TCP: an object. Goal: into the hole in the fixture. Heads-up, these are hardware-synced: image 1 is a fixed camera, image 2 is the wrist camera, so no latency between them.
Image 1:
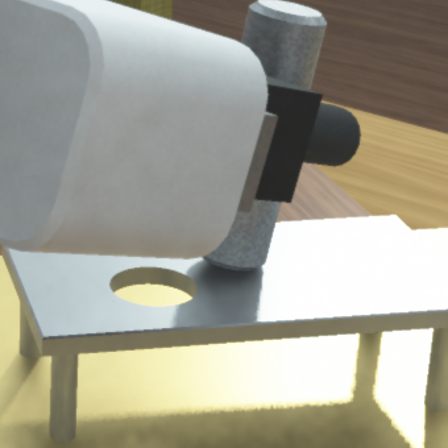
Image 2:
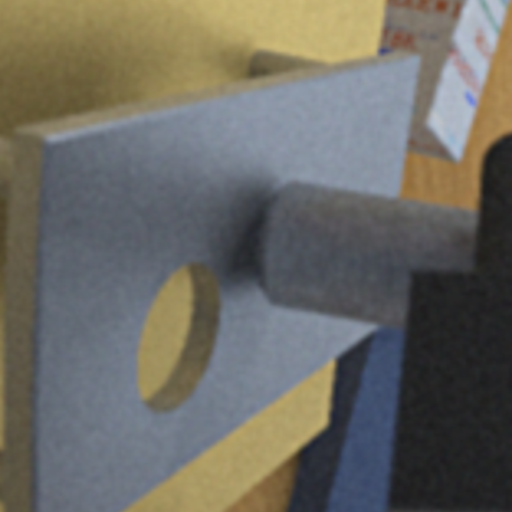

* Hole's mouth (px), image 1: [153, 286]
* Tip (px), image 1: [227, 258]
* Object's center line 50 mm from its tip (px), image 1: [287, 14]
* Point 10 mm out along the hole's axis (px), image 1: [155, 238]
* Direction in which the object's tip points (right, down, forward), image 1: [-0.18, 0.95, 0.27]
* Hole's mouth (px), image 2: [180, 338]
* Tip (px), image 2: [273, 241]
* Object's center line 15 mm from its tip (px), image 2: [398, 263]
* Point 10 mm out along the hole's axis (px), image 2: [262, 365]
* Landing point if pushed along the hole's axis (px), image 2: [263, 238]
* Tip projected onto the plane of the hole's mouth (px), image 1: [227, 264]
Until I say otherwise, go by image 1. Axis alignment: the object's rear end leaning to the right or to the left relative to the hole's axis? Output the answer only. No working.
Right
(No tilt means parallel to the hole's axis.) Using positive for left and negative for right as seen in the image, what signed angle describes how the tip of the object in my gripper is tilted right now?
9°
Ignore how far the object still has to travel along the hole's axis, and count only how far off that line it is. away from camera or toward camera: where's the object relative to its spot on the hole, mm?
away from camera, 12.2 mm
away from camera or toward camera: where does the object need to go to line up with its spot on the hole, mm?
toward camera, 12.2 mm
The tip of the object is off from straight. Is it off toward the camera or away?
toward
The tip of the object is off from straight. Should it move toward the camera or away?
away
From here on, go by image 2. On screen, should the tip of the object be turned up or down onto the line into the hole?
up
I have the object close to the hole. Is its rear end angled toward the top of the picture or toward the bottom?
Top
